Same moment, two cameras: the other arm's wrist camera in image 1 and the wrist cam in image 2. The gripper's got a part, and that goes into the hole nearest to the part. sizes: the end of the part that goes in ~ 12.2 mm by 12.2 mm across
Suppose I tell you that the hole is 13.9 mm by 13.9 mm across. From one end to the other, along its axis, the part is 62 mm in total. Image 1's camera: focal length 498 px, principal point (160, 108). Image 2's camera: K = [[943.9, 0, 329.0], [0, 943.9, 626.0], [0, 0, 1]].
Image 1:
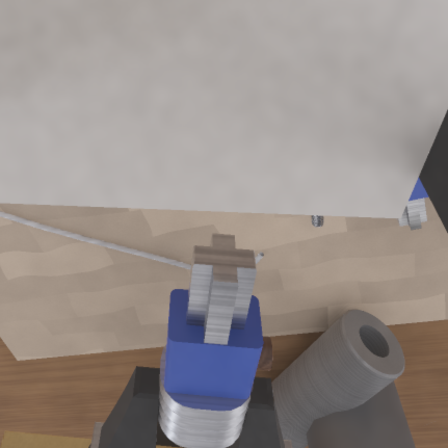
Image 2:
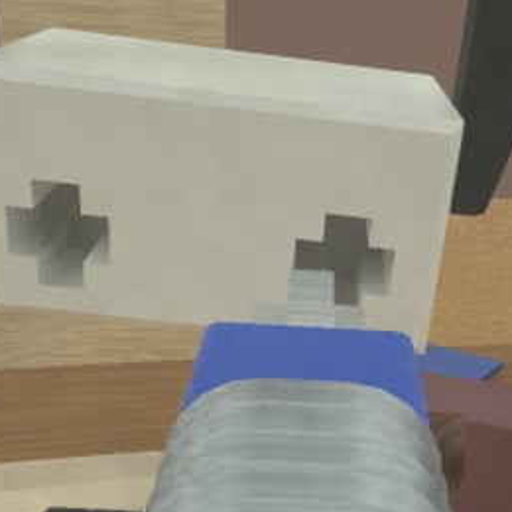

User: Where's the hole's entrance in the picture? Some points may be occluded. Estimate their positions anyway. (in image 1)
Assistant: (269, 132)
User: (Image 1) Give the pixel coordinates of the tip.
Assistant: (224, 256)
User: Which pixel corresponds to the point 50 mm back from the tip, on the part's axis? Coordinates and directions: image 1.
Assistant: (203, 389)
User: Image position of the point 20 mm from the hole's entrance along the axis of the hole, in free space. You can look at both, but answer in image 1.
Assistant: (252, 218)
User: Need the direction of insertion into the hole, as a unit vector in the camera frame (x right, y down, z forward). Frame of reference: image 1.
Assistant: [0.03, -0.83, -0.56]
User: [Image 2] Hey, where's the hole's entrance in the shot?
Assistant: (343, 268)
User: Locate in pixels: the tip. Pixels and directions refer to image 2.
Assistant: (309, 323)
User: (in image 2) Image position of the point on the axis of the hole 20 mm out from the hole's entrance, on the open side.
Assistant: (345, 315)
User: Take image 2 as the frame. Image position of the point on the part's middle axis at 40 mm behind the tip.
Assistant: (302, 490)
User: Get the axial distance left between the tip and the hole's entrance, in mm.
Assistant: 29.1 mm
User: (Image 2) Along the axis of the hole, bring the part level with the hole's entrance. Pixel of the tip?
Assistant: (312, 253)
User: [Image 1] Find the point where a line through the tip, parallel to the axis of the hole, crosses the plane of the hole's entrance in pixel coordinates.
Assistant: (243, 137)
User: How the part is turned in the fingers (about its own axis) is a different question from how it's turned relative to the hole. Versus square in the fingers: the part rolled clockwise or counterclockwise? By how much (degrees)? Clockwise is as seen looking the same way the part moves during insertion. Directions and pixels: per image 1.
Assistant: 0.0°
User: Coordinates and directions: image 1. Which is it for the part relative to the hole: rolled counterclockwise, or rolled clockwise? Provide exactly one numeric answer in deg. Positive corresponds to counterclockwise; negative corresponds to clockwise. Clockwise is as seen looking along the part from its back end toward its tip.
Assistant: 3.0
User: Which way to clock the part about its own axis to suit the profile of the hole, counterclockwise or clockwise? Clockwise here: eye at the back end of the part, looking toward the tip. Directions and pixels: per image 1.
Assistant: Clockwise
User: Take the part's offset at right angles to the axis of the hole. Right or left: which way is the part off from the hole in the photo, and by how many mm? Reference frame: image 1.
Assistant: Left, 3.9 mm
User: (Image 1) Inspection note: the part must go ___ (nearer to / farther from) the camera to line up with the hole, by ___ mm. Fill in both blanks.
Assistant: Farther from, 2.6 mm
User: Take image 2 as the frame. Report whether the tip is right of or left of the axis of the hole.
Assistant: Left
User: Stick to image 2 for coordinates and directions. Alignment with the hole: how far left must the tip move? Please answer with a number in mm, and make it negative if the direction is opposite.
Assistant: -4.2
